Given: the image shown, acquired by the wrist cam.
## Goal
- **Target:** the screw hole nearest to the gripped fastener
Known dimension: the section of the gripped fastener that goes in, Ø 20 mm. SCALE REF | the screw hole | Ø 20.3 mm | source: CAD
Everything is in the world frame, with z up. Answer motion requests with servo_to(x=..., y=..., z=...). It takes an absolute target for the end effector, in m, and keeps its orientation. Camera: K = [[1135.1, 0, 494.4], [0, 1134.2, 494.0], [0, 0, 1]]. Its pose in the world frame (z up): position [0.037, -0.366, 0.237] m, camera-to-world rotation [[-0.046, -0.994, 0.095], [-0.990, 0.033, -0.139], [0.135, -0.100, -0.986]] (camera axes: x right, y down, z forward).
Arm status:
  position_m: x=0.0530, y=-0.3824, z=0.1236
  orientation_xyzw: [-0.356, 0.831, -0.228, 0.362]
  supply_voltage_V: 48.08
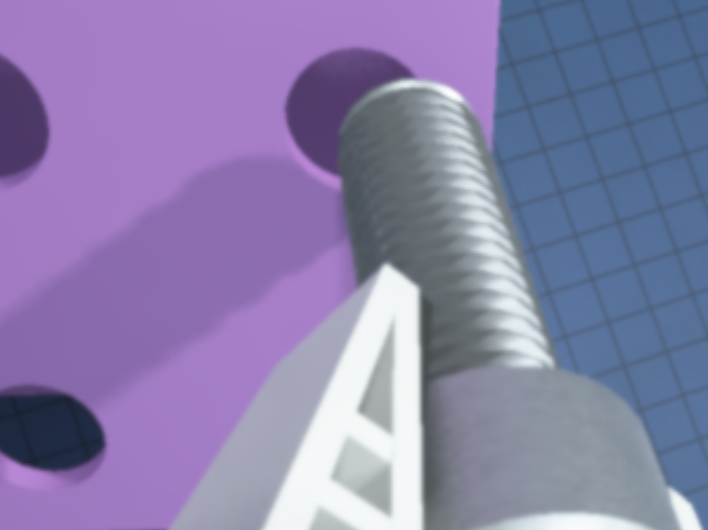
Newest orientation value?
[-0.356, 0.831, -0.228, 0.362]
